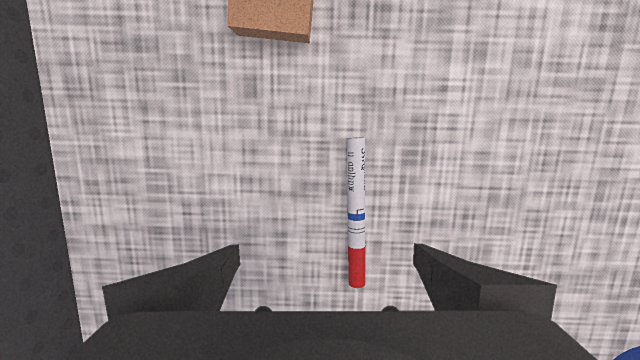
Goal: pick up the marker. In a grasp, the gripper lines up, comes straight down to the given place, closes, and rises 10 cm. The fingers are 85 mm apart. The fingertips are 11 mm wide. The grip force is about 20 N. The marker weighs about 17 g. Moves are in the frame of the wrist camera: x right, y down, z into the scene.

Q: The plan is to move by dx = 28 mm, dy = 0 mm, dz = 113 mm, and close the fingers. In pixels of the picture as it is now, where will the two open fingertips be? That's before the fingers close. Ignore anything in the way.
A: [306, 221] and [403, 220]

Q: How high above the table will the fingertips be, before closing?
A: 21 mm

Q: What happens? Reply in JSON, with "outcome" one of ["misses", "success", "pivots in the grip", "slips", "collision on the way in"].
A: {"outcome": "misses"}

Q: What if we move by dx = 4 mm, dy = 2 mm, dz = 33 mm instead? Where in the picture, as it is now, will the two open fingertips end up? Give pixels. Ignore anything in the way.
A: [260, 243] and [401, 242]

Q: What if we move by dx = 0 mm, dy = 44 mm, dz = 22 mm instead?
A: [250, 320] and [400, 320]

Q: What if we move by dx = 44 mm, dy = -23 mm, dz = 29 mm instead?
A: [327, 202] and [472, 201]

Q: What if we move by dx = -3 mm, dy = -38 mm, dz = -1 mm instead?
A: [233, 177] and [408, 175]

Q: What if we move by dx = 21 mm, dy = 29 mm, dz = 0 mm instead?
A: [282, 312] and [456, 312]

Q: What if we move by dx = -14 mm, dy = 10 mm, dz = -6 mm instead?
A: [207, 279] and [388, 278]

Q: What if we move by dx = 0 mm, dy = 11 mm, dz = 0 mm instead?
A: [239, 276] and [413, 276]
